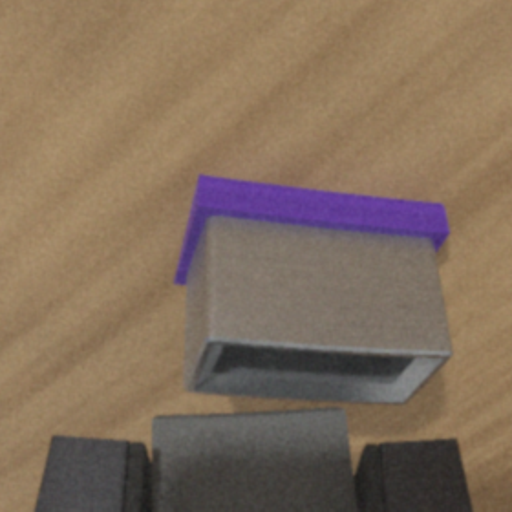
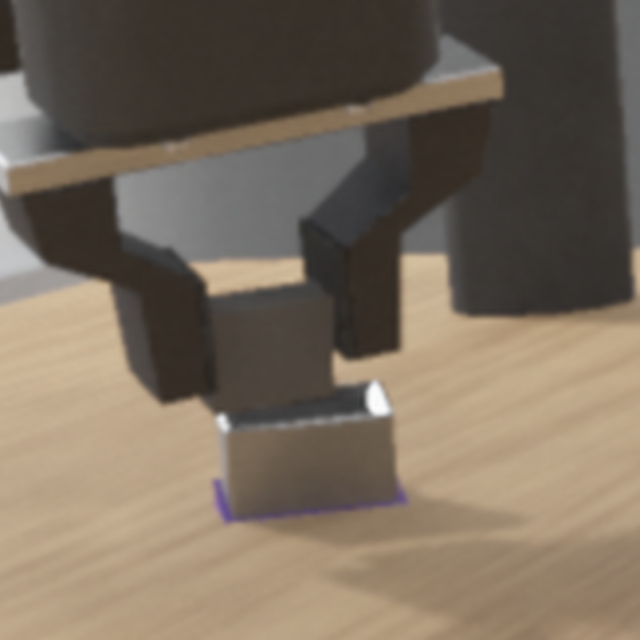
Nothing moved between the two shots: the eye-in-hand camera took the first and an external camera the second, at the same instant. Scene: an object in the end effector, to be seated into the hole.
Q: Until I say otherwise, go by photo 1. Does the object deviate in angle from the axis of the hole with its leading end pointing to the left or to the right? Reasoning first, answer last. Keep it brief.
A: Leading end at x=248, y=421
10 mm back along its center line: x=252, y=493
If it were straight, that would be at x=249, y=493
The difference has a component of 2.7 px to the right
At about 8.13 px/mm, that's 2.7 / 8.13 = 0.3 mm
Its tail end leans asin(0.3 / 10) = 2° that way, so its leading end points to the left
Answer: Left

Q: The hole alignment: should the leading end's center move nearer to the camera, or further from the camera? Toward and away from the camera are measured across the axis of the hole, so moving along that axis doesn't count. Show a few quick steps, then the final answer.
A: Photo 1: leading end at x=248, y=421, hole at x=316, y=377
Photo 2: leading end at x=265, y=399, hole at x=303, y=404
Let g be the gap along the axis, d the offset away from photo 1's camera, and s the offset to the right in photo 1
s ≈ -9.0 mm
In photo 1 it looks 5.3 mm out along the axis: 0.91 g + 0.41 d + 0.02 s = 5.3
In photo 2 it looks 1.4 mm out along the axis: 0.92 g - 0.37 d + 0.15 s = 1.4
Solving: g = 4.4 mm, d = 3.6 mm
Answer: Nearer

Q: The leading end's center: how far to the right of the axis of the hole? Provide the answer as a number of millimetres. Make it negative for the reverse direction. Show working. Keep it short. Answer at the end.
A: Leading end at x=248, y=421, hole at x=316, y=377
Gap along the axis ≈ 4.4 mm
Pushed straight in, it lands at x=247, y=391
Its miss has a component of 69.5 px to the left
Scale that way ≈ 7.73 px/mm
Offset = 69.5 / 7.73 = 9.0 mm
Answer: -9.0

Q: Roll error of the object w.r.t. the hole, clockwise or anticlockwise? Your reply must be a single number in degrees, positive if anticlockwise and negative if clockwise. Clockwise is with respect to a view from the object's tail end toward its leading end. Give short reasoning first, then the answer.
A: Across its leading end, its midline runs from x=161, y=424 to x=334, y=416
Matched to the hole, that would run from x=161, y=417 to x=331, y=422
So it's rolled about 13° anticlockwise
Answer: 13
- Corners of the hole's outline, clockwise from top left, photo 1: x=227, y=352, x=423, y=364, x=394, y=396, x=210, y=386
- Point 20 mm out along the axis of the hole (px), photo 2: x=297, y=305
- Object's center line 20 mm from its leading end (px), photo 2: x=263, y=298
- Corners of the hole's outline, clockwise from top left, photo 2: x=233, y=400, x=366, y=387, x=375, y=408, x=240, y=422
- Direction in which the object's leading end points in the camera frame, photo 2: [-0.01, 0.87, 0.49]
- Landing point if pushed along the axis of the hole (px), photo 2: x=267, y=421

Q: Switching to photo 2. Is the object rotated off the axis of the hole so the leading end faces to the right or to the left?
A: Left

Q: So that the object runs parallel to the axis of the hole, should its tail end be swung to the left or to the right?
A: Left
